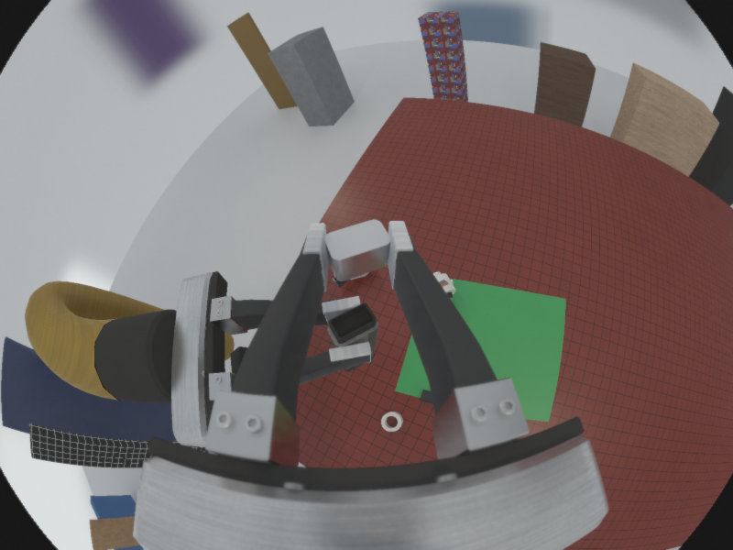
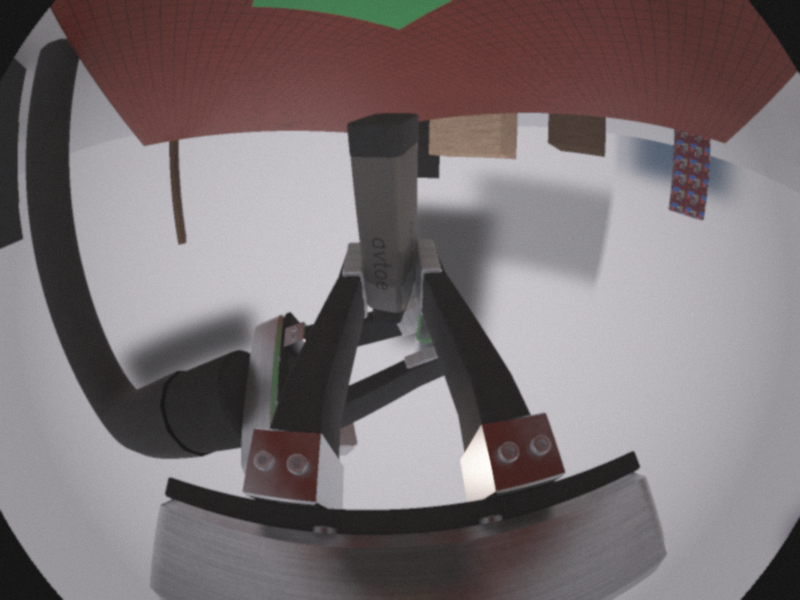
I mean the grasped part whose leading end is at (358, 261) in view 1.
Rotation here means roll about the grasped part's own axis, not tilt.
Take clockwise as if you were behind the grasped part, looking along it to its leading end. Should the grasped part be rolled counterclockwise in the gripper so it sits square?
No
